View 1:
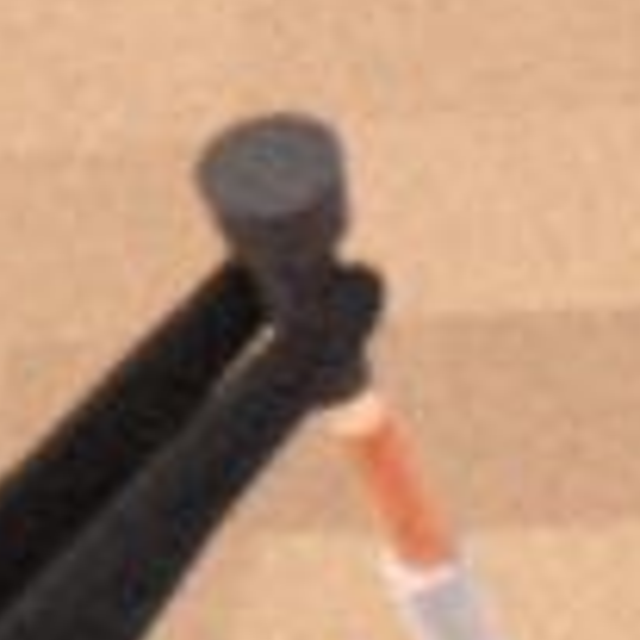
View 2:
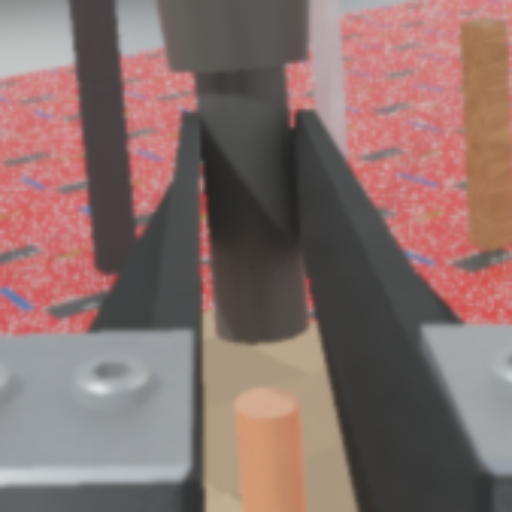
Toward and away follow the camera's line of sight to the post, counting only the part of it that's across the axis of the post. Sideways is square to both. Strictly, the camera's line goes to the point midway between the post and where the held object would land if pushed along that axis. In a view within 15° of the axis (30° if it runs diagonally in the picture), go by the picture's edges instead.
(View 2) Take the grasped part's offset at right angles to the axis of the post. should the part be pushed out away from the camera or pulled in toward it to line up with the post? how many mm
pushed out away from the camera, 1.8 mm
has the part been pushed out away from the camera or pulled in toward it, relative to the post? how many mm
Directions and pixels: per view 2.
pulled in toward the camera, 1.8 mm
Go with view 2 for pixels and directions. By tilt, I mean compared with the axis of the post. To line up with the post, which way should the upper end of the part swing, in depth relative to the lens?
Toward the lens
